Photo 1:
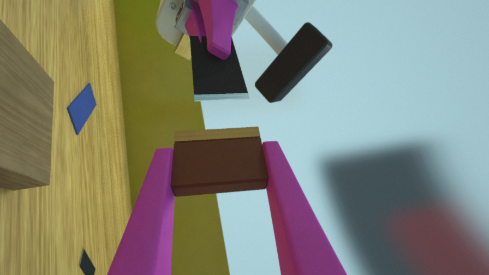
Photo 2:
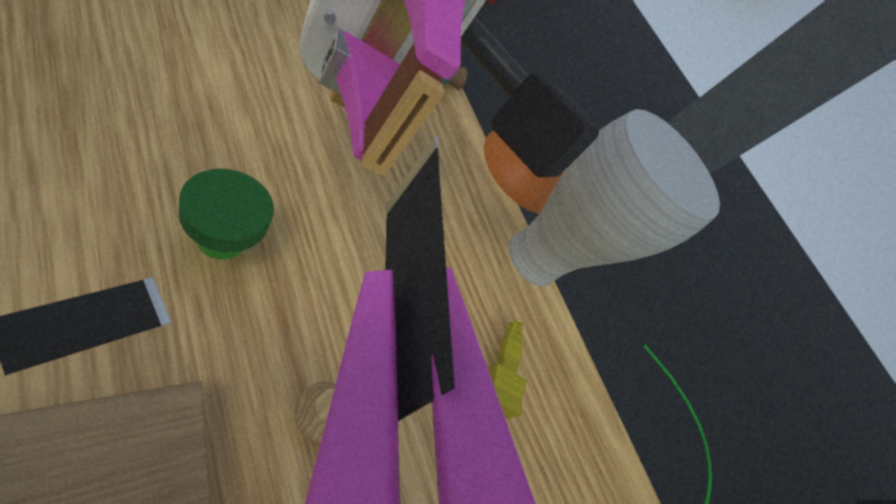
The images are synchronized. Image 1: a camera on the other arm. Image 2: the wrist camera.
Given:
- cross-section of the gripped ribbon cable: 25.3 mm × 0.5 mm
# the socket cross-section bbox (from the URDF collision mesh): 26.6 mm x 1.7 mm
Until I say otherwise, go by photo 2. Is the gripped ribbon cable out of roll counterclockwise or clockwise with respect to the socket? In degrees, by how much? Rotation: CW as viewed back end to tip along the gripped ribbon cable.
counterclockwise, 3°
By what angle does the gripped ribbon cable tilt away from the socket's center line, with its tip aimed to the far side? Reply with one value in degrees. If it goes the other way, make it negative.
-3
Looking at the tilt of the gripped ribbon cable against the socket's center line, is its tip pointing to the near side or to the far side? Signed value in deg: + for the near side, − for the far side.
3
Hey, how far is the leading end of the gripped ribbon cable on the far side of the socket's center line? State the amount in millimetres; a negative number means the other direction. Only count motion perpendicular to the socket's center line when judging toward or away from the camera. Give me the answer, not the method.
-3
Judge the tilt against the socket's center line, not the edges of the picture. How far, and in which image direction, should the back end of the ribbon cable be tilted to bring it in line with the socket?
2° to the right
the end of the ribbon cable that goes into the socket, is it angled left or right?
right
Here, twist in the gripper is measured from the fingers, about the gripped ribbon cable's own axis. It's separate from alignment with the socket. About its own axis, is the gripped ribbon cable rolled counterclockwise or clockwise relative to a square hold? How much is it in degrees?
clockwise, 30°
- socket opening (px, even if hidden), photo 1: x=217, y=134
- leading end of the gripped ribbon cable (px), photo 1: x=222, y=99
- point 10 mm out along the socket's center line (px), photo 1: x=216, y=117
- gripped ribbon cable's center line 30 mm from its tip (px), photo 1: x=215, y=62
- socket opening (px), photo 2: x=400, y=132
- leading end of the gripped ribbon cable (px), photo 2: x=410, y=172
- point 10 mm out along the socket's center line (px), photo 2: x=401, y=154
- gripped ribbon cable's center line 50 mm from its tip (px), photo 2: x=412, y=366
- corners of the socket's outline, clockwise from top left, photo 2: x=423, y=93, x=429, y=97, x=380, y=166, x=375, y=163
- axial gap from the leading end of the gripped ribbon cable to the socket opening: 21 mm
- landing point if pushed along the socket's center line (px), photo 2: x=407, y=124
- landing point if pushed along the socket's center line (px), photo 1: x=225, y=134
